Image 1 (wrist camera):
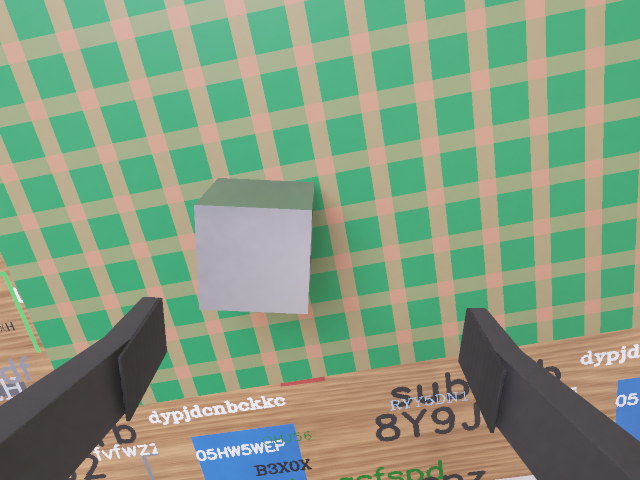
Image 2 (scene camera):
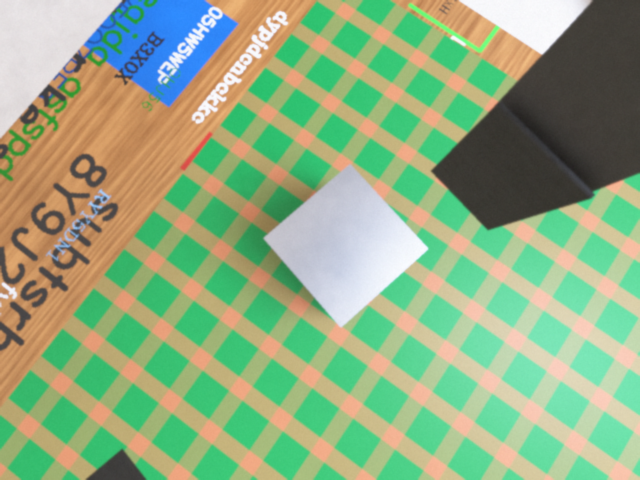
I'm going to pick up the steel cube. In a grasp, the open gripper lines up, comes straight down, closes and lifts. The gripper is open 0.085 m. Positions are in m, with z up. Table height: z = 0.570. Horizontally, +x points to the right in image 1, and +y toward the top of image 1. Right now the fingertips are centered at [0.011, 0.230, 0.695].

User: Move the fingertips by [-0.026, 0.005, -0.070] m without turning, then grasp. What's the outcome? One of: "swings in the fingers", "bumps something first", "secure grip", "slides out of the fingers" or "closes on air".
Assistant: closes on air
